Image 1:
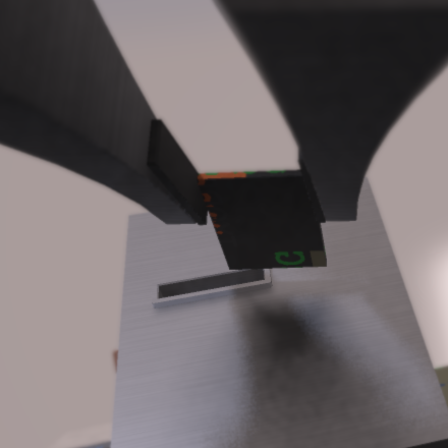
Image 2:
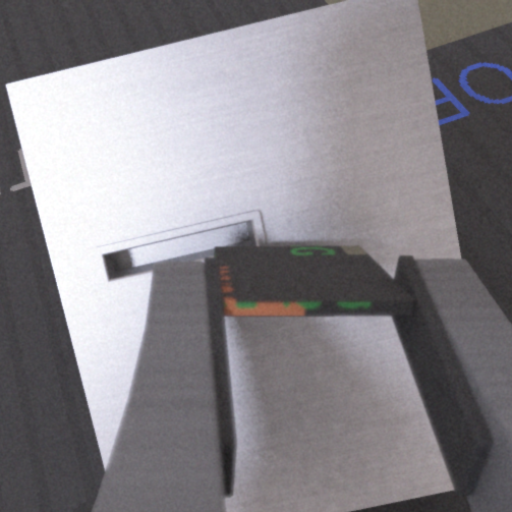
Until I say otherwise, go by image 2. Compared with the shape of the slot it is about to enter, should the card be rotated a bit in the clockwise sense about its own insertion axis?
No

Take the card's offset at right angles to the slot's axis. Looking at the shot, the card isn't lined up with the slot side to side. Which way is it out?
Right

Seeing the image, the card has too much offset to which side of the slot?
The right

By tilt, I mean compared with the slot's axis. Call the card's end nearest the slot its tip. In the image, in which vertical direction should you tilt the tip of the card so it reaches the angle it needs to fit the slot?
Down

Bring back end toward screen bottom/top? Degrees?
Toward screen top, 7°

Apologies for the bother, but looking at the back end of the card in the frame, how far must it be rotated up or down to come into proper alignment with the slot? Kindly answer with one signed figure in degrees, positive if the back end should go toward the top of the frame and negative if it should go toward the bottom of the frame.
+7°
